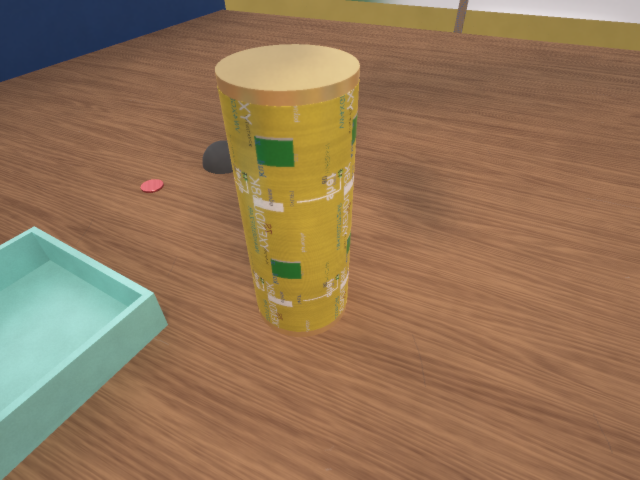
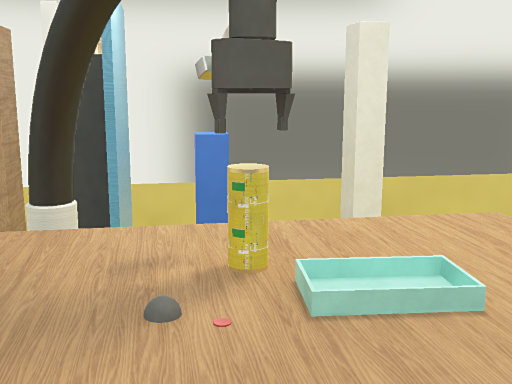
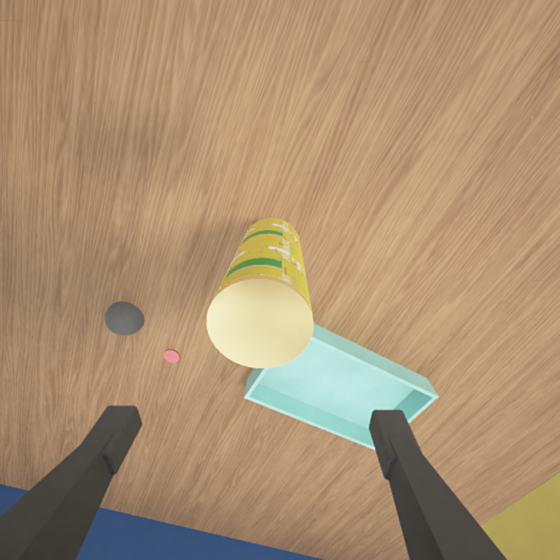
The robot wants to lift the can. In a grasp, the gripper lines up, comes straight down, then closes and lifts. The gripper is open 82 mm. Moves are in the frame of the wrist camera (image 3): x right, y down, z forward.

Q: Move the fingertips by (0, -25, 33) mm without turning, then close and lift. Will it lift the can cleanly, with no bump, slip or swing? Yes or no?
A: No

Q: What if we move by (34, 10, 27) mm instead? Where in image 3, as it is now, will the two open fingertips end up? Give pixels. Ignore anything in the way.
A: (245, 407) and (424, 410)

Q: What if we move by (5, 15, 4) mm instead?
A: (160, 449) and (379, 452)
